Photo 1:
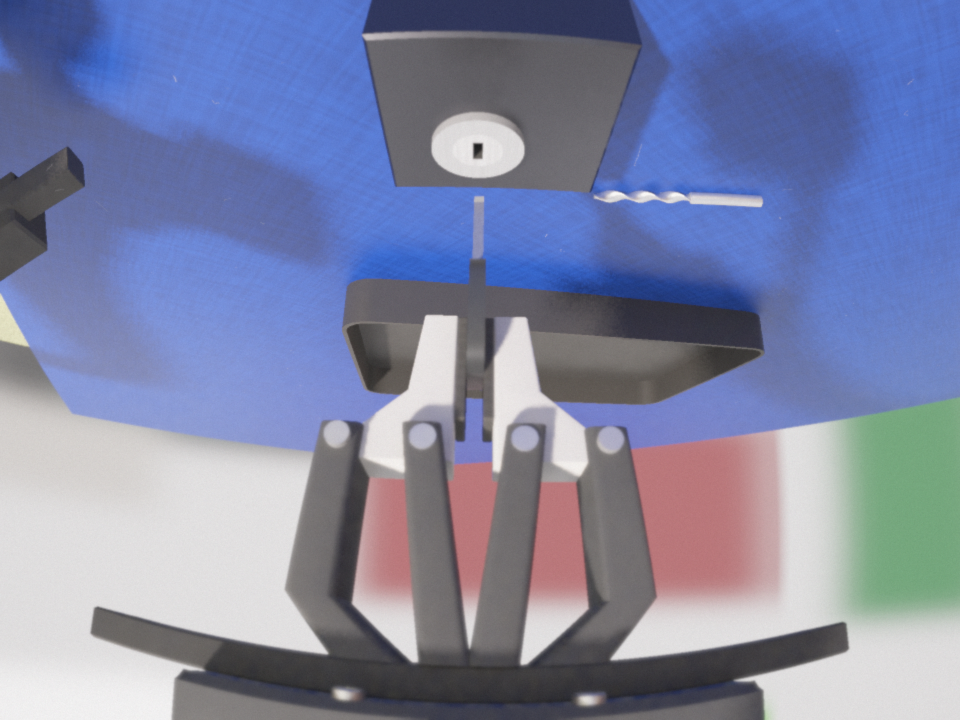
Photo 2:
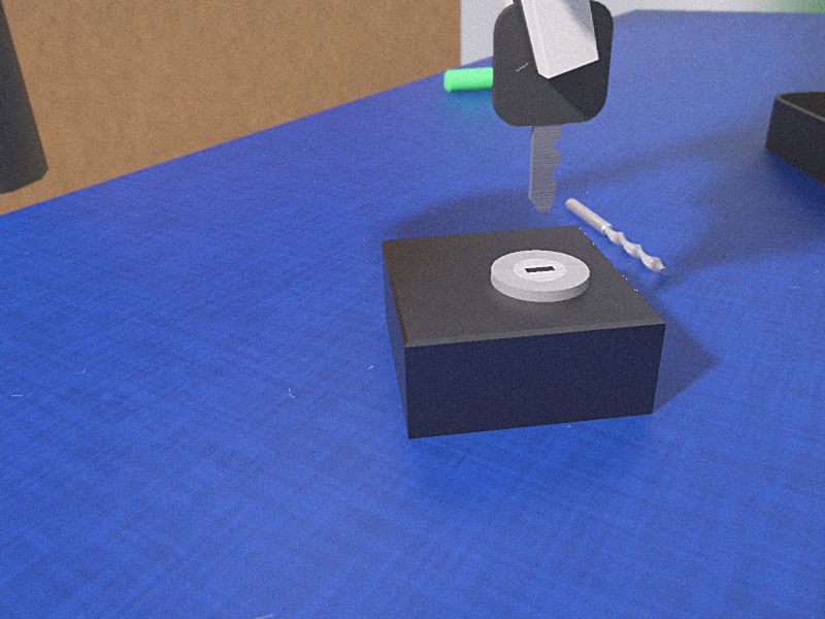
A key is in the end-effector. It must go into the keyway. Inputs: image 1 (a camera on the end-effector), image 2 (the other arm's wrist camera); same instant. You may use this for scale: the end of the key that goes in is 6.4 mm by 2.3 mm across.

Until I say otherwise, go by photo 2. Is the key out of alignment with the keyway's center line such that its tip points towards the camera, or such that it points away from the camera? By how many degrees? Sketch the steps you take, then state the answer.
Tip at [543, 210]
20 mm back along its center line: [548, 121]
If it were straight, that would be at [548, 121]
The difference has a component of 0.0 px away from the camera
At about 1.12 px/mm, that's 0.0 / 1.12 = 0.0 mm
Its back end leans asin(0.0 / 20) = 0° that way
=> 0°

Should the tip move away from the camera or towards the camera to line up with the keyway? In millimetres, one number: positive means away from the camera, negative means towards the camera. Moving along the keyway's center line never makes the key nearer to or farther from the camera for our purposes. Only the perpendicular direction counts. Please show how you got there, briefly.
Photo 2: tip at [543, 210], keyway at [539, 269]
Photo 1: tip at [479, 198], keyway at [477, 151]
Let g be the gap along the axis, d the offset away from photo 2's camera, and s the offset to the right in photo 2
s ≈ 0.0 mm
In photo 2 it looks 13.4 mm out along the axis: 0.91 g + 0.42 d = 13.4
In photo 1 it looks 0.6 mm across the axis (right is positive): 0.96 d - 0.29 s = 0.6
Solving: g = 14.4 mm, d = 0.6 mm
=> -0.6
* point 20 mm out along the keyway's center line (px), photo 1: [476, 218]
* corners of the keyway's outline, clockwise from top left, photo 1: [472, 142], [483, 142], [483, 159], [472, 159]
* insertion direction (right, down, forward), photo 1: [0.02, -0.96, 0.27]
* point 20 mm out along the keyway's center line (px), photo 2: [544, 188]
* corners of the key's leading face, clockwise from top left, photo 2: [537, 209], [545, 208], [548, 211], [540, 212]
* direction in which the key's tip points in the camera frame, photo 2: [0.03, 0.88, 0.47]
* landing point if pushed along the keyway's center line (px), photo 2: [539, 268]
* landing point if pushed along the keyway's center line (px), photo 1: [480, 151]
